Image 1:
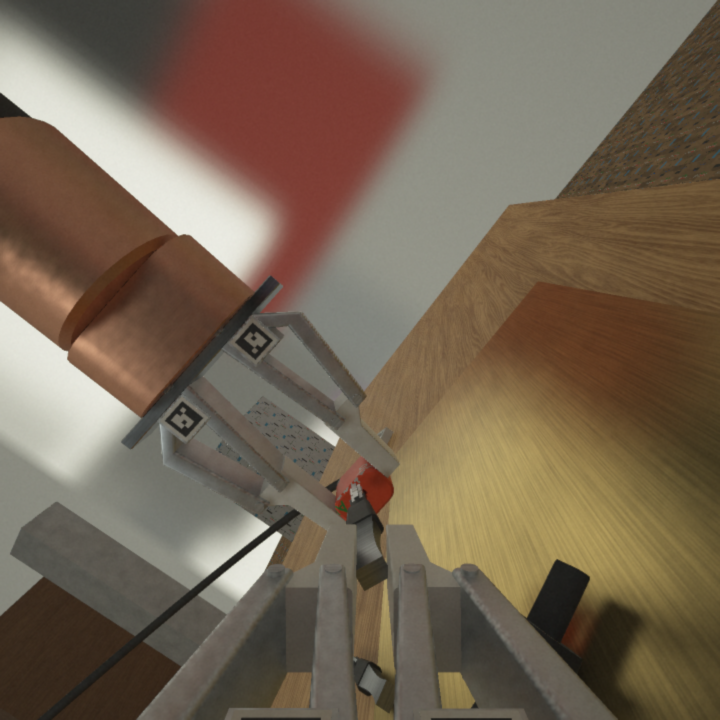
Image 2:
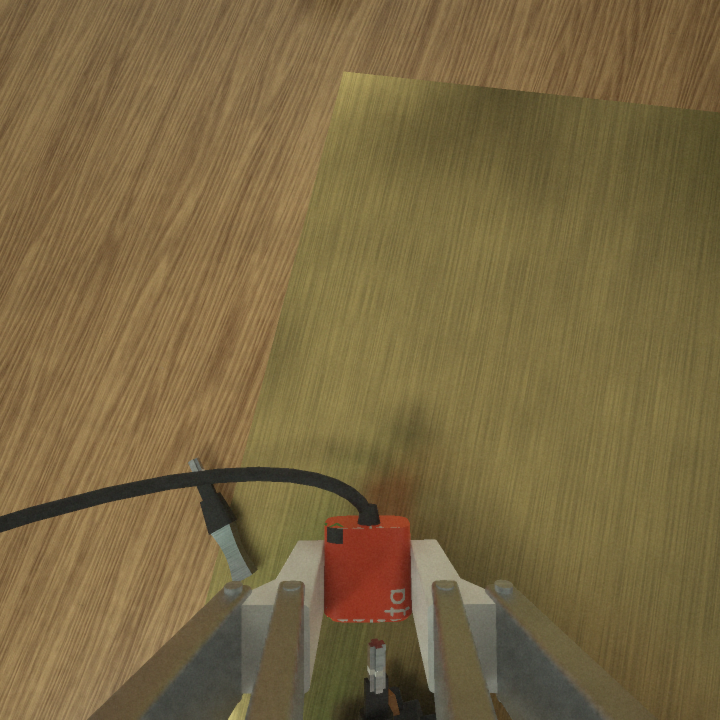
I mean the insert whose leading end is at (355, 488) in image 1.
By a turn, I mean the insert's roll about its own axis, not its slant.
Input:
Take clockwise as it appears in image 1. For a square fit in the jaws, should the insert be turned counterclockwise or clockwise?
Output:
Clockwise
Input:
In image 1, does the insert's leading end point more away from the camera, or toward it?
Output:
Away
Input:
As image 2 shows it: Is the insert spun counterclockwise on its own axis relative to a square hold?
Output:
No
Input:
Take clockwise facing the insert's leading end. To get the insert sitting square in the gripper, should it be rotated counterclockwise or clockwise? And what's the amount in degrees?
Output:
Counterclockwise, 27°
